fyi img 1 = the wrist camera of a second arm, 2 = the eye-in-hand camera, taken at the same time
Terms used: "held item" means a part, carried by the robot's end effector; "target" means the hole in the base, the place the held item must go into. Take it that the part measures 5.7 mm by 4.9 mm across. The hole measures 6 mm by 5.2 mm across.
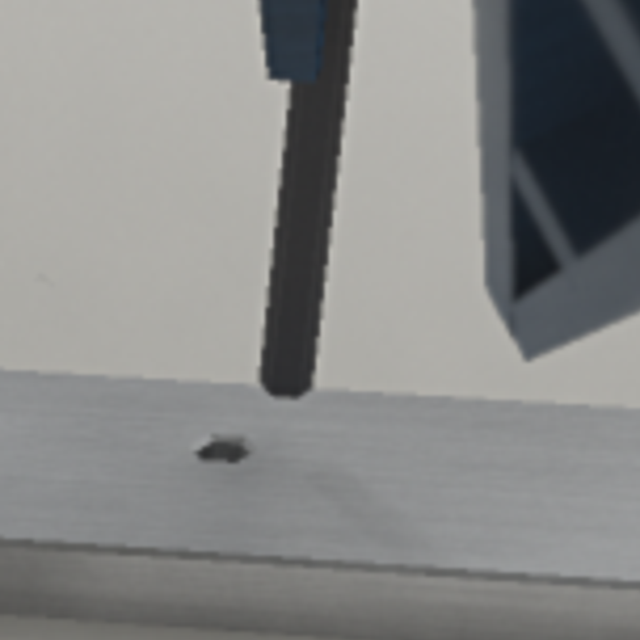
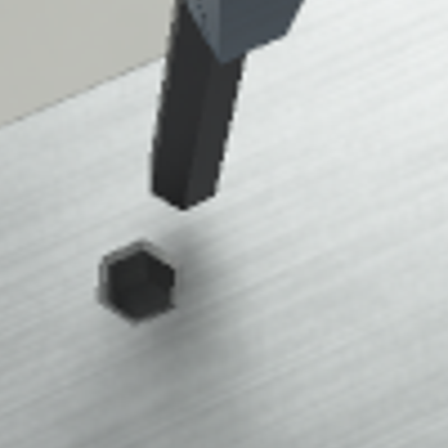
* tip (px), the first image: (285, 388)
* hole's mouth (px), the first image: (223, 448)
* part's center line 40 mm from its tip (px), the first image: (325, 26)
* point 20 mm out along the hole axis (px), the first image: (222, 266)
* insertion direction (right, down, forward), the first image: [-0.01, 0.94, 0.35]
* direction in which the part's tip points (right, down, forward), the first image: [-0.11, 0.90, 0.42]
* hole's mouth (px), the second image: (139, 282)
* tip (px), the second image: (182, 179)
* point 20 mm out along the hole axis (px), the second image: (121, 170)
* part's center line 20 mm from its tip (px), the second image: (204, 59)
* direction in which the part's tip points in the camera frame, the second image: [-0.13, 0.31, 0.94]
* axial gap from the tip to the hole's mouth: 5.4 mm
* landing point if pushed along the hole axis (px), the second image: (185, 208)
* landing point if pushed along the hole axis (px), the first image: (285, 435)

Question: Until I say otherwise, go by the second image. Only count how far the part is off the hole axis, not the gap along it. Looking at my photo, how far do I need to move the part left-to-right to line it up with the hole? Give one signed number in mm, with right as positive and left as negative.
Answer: -4.3 mm

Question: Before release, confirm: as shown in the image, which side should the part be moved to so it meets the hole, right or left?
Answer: Left

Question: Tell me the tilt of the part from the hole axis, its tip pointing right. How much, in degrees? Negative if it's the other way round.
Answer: -7

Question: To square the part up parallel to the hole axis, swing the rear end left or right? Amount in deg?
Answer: left, 7 deg

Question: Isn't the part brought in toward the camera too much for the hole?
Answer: No

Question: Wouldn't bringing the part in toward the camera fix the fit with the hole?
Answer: Yes

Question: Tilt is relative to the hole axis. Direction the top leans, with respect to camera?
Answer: Toward the camera.

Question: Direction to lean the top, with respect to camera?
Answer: Away from the camera.
